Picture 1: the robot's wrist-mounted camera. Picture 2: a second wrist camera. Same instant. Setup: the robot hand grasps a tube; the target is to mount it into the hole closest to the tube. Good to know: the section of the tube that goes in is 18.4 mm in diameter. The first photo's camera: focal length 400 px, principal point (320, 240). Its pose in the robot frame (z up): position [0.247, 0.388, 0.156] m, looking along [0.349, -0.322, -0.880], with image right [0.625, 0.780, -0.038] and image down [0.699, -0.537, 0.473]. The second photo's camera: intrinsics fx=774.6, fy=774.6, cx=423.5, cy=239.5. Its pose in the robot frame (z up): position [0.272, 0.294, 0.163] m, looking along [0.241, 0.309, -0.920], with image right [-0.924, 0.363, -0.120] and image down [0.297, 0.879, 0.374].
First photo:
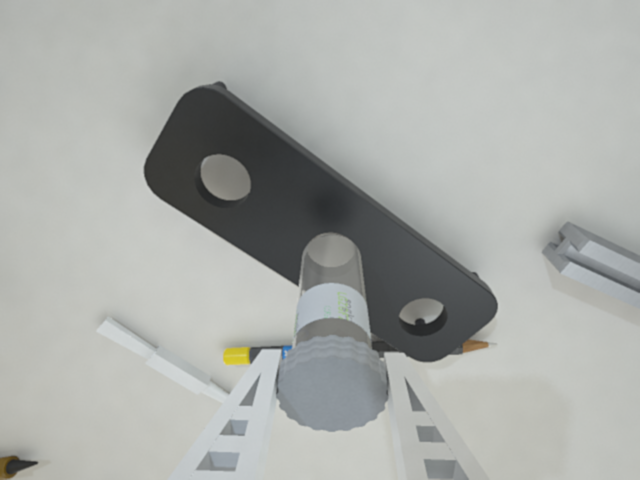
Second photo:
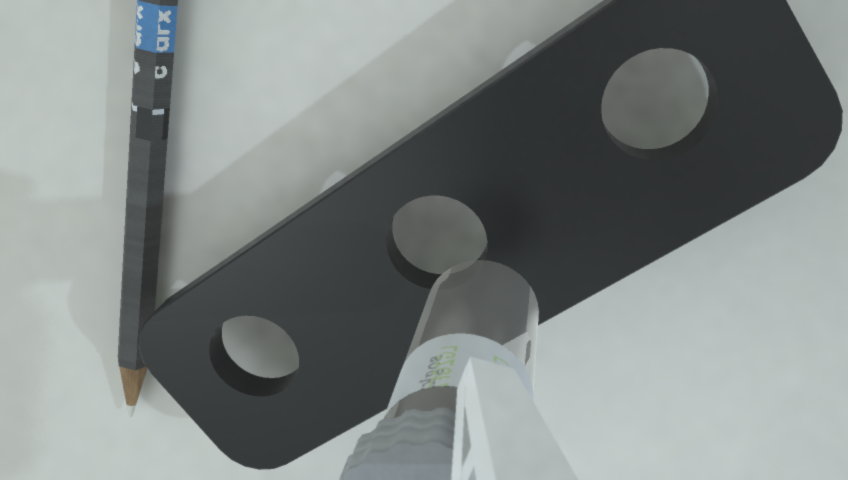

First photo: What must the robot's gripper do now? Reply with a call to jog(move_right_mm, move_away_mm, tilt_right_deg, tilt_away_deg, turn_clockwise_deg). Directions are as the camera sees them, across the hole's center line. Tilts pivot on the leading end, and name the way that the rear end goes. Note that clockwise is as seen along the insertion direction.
jog(-0.2, 10.3, -1, -2, 0)

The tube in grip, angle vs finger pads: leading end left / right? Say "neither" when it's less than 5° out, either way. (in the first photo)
neither
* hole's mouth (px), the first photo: (331, 255)
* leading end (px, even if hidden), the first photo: (331, 258)
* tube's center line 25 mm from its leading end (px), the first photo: (331, 310)
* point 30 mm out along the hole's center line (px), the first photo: (329, 305)
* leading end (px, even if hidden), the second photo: (482, 308)
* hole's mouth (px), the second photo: (436, 243)
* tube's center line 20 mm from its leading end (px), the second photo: (469, 372)
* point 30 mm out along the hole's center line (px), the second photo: (415, 318)
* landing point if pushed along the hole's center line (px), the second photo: (488, 262)
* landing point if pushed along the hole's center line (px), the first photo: (332, 230)

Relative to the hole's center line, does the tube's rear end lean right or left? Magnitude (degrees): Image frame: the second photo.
3° left
